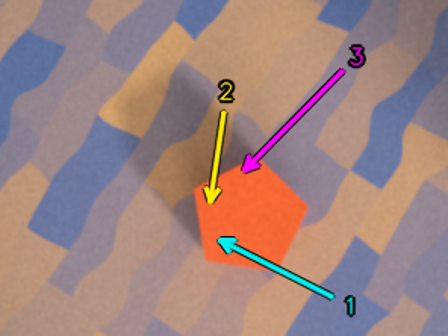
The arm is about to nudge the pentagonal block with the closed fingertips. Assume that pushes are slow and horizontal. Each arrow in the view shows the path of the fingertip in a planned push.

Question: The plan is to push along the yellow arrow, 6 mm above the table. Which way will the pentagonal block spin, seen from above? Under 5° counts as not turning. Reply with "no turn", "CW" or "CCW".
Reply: CCW
